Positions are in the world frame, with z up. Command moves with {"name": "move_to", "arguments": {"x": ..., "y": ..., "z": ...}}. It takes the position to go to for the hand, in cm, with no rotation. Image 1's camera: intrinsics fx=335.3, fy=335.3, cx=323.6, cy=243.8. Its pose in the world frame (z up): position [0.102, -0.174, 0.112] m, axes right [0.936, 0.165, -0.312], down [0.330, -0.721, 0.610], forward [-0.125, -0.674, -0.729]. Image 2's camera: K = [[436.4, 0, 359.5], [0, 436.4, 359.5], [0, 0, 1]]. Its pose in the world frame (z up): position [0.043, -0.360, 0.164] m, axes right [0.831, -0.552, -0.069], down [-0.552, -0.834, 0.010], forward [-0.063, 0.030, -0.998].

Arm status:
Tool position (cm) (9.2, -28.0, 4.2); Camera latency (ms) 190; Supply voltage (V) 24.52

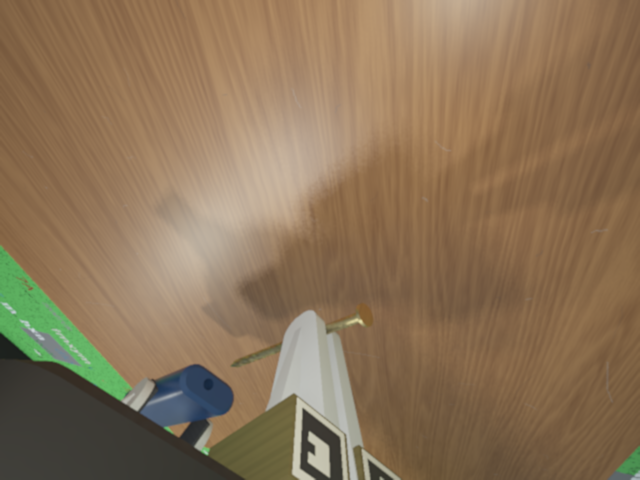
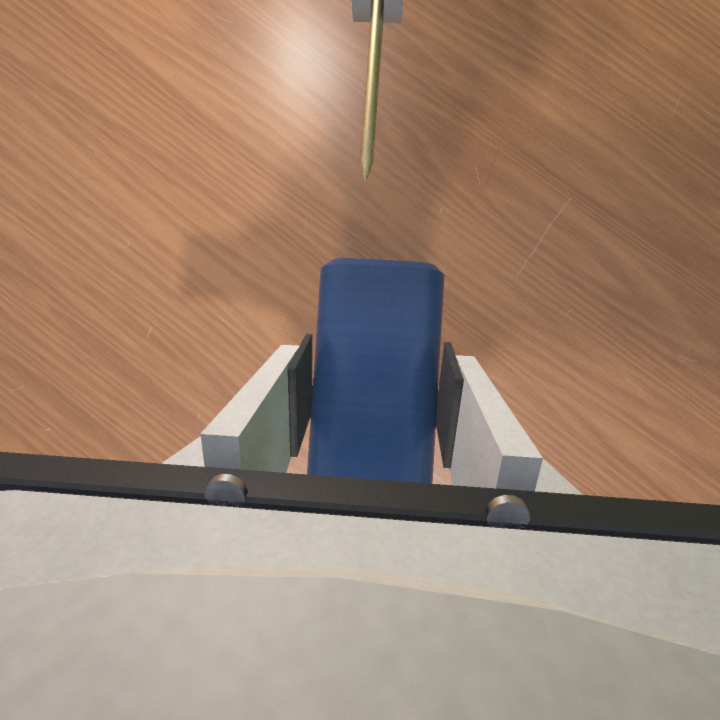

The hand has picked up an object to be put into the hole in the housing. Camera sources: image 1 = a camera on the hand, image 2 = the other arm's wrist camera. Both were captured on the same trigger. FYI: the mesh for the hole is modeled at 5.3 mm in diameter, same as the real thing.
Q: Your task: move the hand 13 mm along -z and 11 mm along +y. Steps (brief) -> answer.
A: Now at (9.2, -28.0, 4.2)
Move by (0.0, 1.1, -1.3)
x: 9.2 + 0.0 = 9.2
y: -28.0 + 1.1 = -26.9
z: 4.2 - 1.3 = 2.9
=> {"name": "move_to", "arguments": {"x": 9.2, "y": -26.9, "z": 2.9}}
